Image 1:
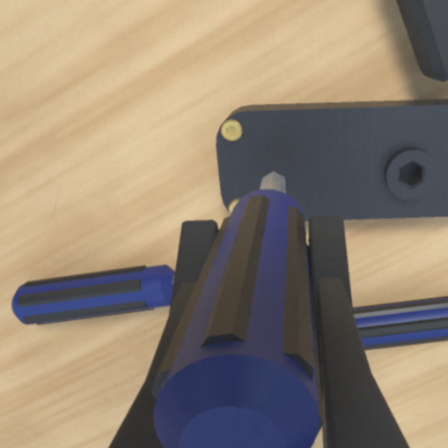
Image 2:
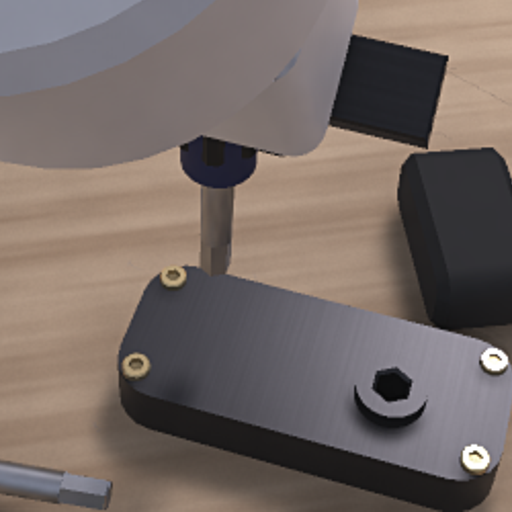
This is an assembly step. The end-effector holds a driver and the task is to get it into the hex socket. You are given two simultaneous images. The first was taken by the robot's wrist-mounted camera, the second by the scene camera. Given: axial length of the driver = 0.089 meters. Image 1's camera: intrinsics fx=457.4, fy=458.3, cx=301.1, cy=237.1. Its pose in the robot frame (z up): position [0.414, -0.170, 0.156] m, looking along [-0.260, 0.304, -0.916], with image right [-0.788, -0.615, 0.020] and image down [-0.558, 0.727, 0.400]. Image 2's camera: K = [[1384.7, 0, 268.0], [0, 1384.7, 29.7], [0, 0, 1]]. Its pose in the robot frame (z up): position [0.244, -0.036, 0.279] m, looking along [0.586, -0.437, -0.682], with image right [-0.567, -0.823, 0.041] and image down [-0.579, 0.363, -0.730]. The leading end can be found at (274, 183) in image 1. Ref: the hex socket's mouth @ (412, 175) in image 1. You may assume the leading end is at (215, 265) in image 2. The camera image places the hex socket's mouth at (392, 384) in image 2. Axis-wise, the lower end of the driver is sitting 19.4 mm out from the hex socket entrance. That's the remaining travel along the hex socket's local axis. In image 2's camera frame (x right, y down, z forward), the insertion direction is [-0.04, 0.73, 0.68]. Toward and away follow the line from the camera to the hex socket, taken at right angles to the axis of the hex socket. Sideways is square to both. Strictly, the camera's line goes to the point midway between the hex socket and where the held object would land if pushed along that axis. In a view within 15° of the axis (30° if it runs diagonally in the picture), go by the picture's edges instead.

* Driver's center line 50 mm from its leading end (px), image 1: (262, 260)
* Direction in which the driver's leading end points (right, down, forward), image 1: [-0.02, -0.37, 0.93]
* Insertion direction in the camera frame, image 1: [-0.02, -0.40, 0.92]
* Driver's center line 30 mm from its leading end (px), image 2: (218, 170)
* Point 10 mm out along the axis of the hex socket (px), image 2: (397, 358)
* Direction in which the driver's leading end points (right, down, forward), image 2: [-0.05, 0.75, 0.66]
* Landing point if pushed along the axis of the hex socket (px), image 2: (214, 318)
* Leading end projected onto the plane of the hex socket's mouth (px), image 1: (276, 164)
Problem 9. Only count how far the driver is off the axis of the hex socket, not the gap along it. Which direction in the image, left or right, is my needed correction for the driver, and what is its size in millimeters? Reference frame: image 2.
Right, 41 mm
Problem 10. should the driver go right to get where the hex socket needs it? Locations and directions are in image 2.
yes
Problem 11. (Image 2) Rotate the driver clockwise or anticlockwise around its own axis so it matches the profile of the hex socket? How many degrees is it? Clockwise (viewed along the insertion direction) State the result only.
0.0°
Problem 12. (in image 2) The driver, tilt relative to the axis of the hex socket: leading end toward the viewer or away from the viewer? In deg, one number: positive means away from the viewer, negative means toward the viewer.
-2.0
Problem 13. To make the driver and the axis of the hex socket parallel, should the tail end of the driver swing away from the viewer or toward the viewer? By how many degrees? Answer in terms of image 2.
Toward, 2.0°
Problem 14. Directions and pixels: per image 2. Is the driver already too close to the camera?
No
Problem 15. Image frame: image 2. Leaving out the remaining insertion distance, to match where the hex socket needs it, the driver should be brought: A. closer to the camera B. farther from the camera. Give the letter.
A
